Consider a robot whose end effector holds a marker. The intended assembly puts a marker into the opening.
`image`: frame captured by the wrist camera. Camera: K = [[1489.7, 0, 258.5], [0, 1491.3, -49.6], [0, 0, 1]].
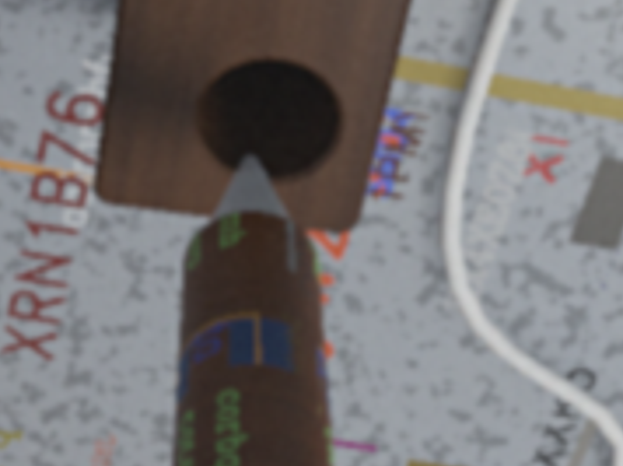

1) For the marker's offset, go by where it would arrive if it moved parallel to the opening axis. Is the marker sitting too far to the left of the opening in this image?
Yes
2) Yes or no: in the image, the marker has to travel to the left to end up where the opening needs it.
No
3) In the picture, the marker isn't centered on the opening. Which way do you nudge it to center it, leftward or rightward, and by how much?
Rightward, 3 mm
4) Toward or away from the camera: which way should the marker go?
Toward the camera
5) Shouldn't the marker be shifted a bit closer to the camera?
Yes
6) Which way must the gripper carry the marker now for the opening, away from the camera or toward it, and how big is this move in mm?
Toward the camera, 2 mm.
